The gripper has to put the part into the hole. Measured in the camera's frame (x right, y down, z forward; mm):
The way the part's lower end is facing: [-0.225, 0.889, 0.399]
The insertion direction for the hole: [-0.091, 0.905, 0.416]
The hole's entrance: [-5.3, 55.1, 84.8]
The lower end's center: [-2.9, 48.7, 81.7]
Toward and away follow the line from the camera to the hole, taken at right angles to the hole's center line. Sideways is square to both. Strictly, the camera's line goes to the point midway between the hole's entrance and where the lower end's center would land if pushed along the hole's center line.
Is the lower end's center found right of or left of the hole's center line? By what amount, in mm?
1.8 mm right

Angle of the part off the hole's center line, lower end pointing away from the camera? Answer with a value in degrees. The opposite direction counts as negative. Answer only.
-1.0

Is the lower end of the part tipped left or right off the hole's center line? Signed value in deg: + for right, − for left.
-7.7
